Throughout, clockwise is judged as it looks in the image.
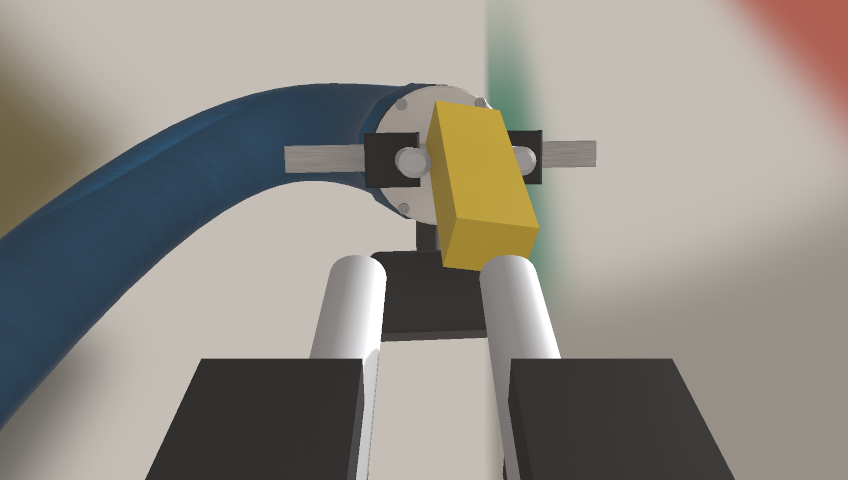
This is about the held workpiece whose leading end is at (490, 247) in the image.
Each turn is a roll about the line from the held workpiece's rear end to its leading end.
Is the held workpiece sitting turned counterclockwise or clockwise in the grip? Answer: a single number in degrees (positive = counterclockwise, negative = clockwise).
-10
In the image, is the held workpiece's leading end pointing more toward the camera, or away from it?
toward
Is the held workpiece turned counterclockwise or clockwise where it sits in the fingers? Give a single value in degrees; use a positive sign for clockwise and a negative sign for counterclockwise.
10
